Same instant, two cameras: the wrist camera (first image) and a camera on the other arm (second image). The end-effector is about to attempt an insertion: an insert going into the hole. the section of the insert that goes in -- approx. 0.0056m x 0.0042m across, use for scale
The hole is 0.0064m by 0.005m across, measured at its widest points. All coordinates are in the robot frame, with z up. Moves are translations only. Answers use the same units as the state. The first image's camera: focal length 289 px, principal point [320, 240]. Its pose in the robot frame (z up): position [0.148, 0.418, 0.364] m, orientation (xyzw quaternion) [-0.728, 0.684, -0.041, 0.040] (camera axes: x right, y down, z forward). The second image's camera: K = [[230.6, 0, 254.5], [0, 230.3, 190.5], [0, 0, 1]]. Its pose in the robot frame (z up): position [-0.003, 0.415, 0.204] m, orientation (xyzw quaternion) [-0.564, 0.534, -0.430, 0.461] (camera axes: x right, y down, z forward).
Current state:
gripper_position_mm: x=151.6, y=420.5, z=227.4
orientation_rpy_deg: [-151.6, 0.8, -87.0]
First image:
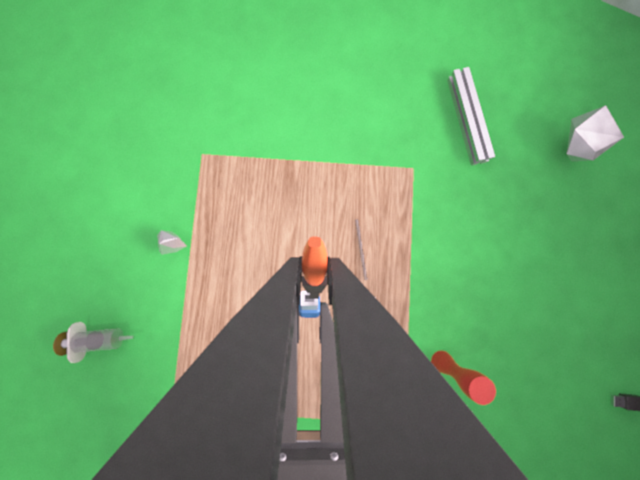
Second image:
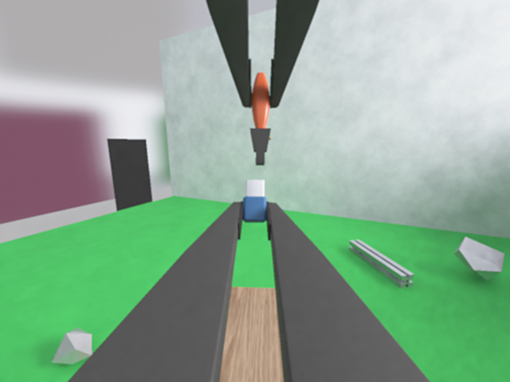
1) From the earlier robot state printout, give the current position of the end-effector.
x=151.6, y=420.5, z=227.4
